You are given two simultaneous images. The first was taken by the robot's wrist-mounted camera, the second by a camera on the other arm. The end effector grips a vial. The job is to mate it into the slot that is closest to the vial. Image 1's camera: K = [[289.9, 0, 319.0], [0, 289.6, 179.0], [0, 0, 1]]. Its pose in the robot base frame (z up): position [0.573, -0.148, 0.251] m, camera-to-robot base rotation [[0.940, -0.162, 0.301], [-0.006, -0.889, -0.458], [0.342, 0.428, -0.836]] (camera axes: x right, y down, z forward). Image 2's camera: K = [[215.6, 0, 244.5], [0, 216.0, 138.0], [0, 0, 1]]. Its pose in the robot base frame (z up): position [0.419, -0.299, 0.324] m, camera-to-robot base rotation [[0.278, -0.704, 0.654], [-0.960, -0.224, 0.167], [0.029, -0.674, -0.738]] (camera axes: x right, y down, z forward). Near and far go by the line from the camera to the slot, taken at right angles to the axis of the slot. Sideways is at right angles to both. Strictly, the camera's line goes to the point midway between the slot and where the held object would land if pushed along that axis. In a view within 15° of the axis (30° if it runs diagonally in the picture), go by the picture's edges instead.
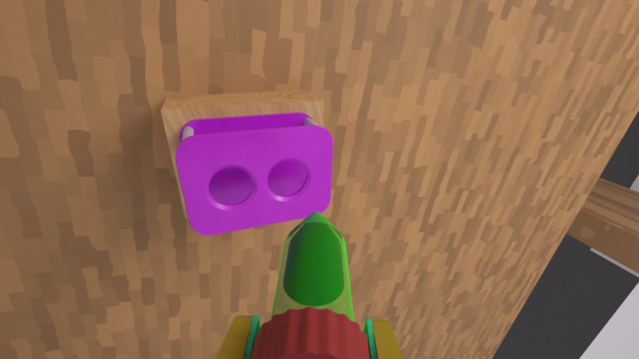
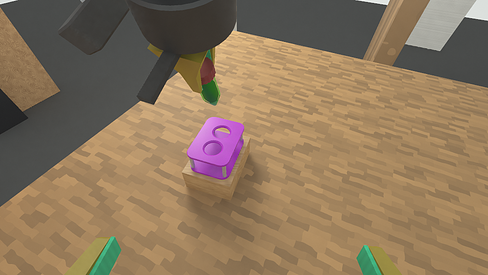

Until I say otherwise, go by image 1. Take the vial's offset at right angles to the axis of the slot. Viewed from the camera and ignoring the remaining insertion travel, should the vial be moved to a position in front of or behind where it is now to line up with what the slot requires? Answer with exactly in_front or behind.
behind
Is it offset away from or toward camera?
Toward
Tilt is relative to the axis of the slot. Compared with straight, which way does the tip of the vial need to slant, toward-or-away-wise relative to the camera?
Toward the camera
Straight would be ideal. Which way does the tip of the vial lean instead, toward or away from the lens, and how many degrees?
Away from the lens, 10°
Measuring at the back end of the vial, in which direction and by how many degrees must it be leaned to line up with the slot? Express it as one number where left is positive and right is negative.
-18°
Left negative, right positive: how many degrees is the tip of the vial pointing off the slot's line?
18°
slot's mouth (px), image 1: [288, 180]
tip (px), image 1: [316, 216]
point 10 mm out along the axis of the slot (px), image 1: [293, 188]
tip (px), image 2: [214, 103]
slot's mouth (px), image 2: [221, 132]
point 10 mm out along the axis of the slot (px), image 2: [221, 126]
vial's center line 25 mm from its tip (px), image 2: [209, 91]
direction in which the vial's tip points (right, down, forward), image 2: [0.09, 0.39, 0.92]
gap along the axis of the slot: 46 mm
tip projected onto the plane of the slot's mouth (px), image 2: [217, 131]
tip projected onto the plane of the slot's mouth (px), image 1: [287, 170]
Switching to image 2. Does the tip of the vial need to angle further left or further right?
Further left
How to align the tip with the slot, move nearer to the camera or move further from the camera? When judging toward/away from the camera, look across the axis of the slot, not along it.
nearer
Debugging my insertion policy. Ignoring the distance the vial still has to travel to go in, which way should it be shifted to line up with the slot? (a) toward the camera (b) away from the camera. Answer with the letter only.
a
